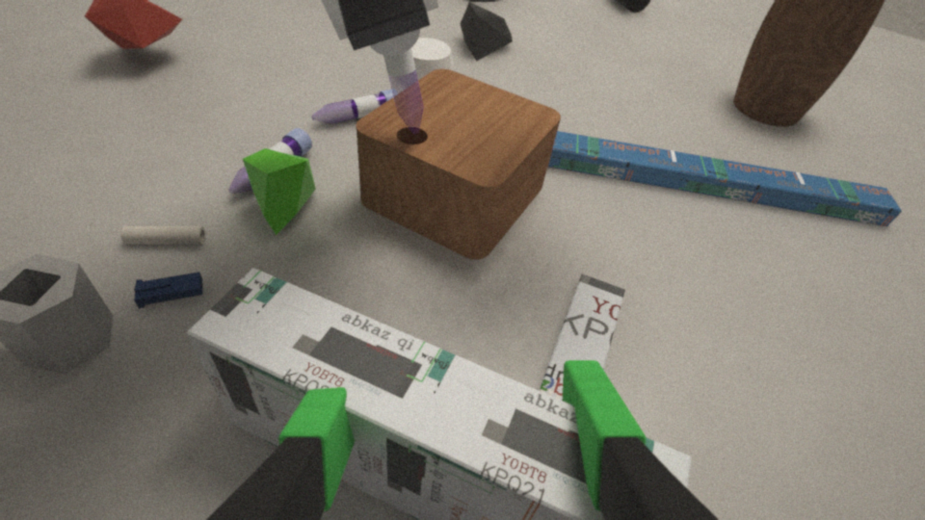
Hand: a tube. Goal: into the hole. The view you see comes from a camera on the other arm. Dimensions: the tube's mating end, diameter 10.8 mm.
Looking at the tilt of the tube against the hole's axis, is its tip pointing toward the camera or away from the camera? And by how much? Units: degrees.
11.2° toward
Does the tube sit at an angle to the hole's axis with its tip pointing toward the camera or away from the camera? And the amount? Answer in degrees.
11.2° toward
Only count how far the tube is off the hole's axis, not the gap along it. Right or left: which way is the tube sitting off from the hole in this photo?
right
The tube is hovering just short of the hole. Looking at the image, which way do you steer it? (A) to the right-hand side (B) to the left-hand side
B
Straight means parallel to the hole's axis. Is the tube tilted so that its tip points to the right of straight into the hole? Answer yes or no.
yes
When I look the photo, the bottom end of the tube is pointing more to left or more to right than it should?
right
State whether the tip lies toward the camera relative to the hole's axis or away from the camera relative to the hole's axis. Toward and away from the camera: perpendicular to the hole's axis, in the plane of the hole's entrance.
Toward
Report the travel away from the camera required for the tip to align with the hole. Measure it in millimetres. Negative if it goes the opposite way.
5.7
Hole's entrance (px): [412, 135]
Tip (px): [415, 132]
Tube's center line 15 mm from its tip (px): [407, 96]
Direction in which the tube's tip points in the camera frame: [0.16, 0.79, 0.59]
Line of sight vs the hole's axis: 56.6°
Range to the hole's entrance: 22.7 cm
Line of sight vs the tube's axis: 68.8°
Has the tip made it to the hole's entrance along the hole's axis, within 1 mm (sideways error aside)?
No
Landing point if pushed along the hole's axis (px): [415, 143]
